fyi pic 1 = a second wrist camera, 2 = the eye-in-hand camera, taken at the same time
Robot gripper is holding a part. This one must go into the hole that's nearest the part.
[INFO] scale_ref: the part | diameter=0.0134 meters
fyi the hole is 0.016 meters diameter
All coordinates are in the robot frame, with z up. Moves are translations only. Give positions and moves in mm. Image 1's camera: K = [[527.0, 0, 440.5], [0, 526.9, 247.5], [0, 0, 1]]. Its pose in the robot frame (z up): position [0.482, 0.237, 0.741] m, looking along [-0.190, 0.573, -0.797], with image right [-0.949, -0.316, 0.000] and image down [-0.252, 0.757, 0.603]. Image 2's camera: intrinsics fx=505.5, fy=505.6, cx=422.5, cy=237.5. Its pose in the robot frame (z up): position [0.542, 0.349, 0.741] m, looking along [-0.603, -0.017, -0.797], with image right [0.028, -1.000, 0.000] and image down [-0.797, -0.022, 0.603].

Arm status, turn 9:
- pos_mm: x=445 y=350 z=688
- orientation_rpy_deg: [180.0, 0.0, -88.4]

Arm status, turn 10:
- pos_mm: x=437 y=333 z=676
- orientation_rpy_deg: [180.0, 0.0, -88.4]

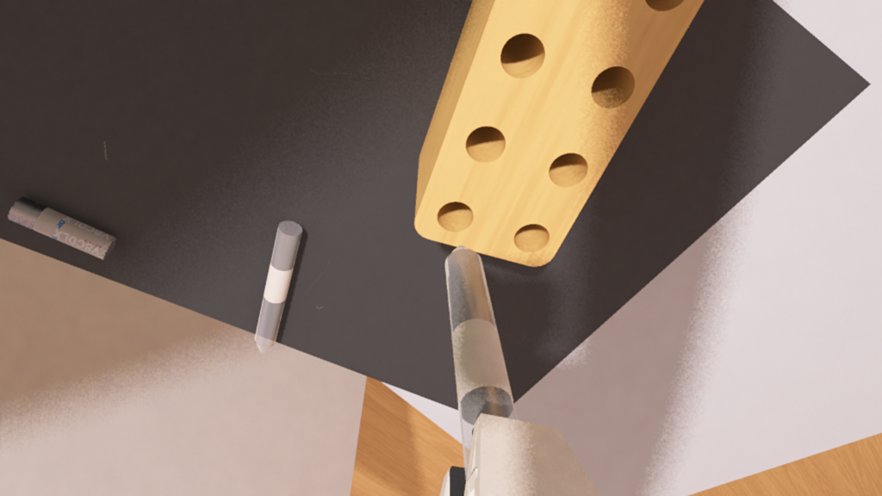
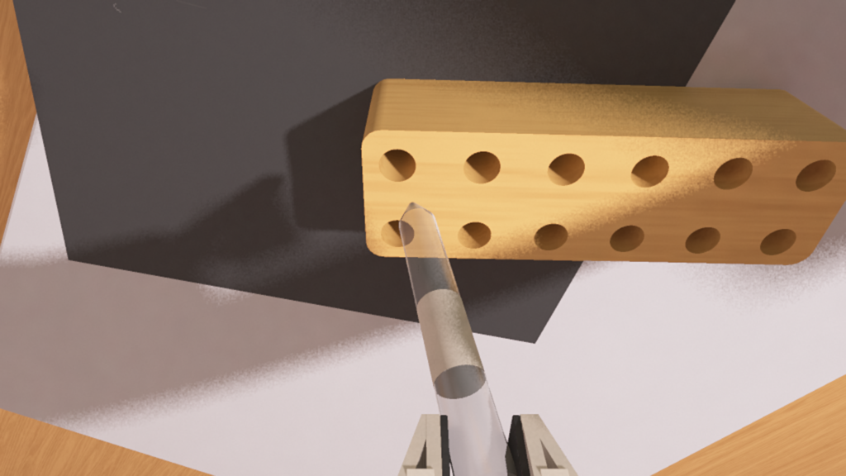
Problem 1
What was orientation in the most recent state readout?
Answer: [180.0, 0.0, -88.4]
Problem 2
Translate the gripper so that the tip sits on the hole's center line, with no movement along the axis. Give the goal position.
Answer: x=436 y=340 z=676
